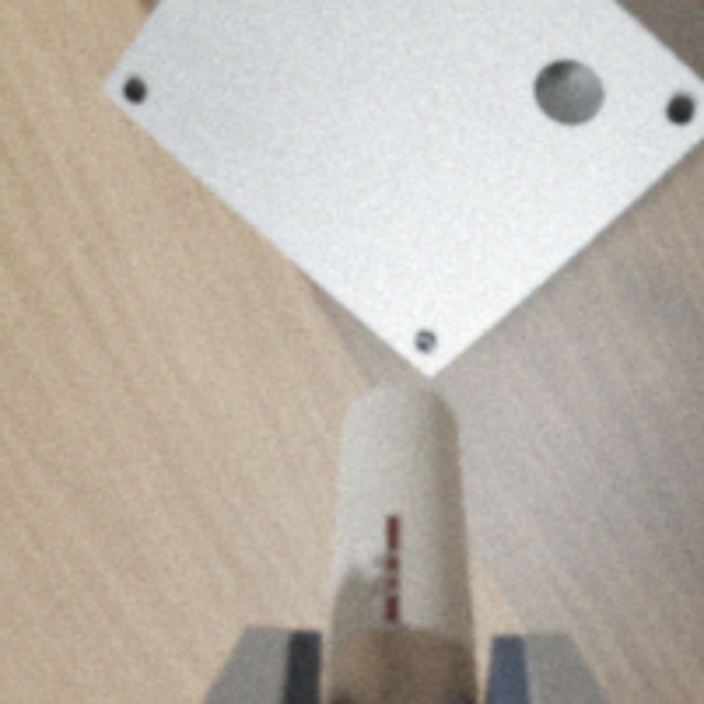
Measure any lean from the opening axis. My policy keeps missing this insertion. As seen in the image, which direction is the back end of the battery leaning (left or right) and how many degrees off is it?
Right, 14.6 degrees

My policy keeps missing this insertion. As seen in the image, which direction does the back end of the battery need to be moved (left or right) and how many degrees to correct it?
Left, 14.6 degrees

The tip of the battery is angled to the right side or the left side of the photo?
It is angled to the left side.

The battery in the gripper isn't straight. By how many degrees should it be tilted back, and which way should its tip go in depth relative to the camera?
12.7°, tip toward the camera

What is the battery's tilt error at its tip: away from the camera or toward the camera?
The tip is off by 12.7° away from the camera.

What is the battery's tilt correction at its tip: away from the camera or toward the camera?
The tip needs 12.7° toward the camera.
